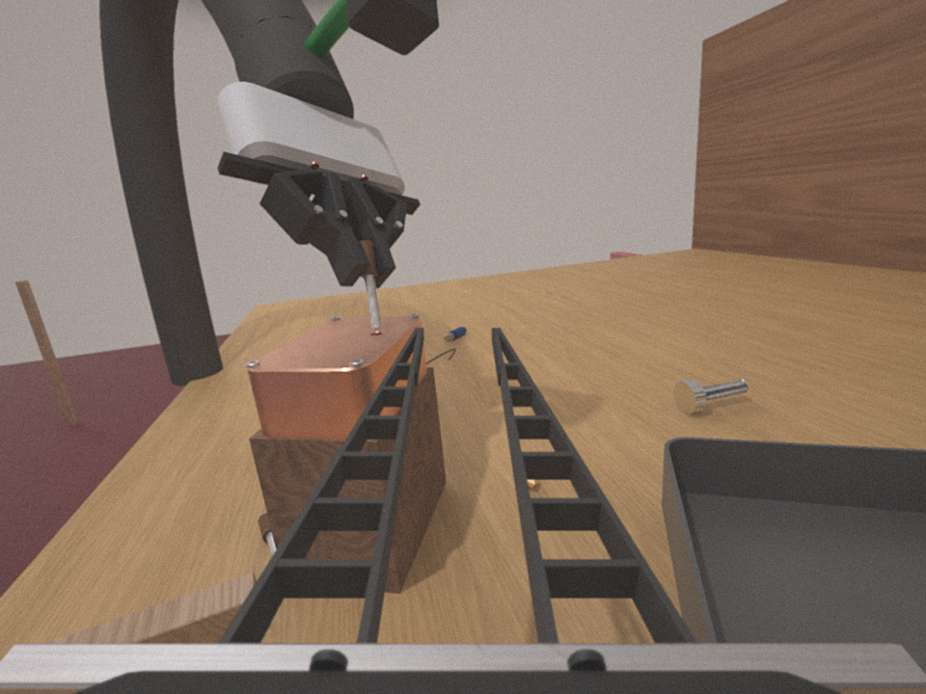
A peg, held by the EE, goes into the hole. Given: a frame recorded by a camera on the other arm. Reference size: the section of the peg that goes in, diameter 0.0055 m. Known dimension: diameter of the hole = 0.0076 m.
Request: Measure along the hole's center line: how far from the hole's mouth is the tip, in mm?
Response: 3.1 mm

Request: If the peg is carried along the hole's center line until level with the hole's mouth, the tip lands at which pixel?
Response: (377, 333)

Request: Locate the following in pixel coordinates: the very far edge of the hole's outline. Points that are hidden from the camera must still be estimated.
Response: (376, 331)

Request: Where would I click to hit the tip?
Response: (376, 328)

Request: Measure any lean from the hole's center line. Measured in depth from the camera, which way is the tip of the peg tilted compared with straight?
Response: Toward the camera

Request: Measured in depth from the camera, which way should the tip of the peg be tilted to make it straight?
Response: Away from the camera

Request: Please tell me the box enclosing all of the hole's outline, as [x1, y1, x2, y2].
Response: [369, 331, 383, 335]

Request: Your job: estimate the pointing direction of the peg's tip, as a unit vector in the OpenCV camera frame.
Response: [0.17, 0.98, -0.13]

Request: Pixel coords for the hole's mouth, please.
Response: (376, 333)

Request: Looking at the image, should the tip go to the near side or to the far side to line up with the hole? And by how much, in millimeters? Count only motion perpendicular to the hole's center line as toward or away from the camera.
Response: Unclear from this view: somewhere between 7.0 mm to the near side and 3.0 mm to the far side. I'd look again from closer, or from another side.

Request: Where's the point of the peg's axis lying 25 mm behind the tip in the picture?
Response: (370, 285)

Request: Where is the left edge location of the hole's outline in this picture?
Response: (369, 334)

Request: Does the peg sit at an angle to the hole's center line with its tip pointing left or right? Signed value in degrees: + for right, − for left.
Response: 0
